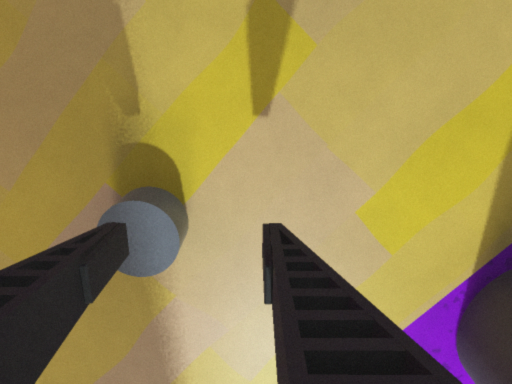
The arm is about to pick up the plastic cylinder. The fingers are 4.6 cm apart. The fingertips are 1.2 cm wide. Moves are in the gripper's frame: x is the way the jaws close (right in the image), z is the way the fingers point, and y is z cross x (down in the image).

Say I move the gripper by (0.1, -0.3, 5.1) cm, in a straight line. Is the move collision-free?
No
